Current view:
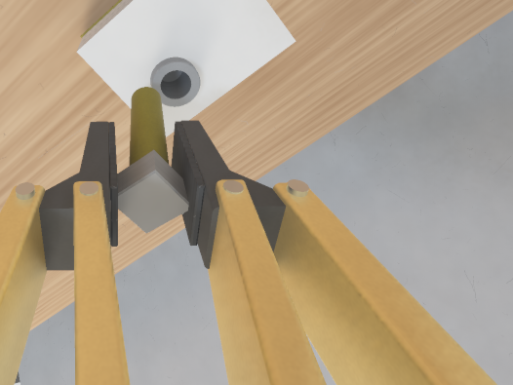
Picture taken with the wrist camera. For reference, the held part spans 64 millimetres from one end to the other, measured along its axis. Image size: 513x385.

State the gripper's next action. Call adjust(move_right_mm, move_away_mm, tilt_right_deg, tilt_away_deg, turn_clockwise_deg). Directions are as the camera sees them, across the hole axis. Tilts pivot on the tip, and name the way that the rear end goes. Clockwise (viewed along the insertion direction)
adjust(13.9, 0.3, 4, -5, 0)
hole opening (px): (175, 84)
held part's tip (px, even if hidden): (146, 98)
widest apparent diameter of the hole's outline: 31 px
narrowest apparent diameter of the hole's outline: 28 px
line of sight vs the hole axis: 21°
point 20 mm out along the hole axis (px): (183, 102)
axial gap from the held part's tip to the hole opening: 5.8 mm
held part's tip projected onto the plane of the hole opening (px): (145, 93)
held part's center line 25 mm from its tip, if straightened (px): (150, 123)
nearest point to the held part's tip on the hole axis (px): (177, 89)
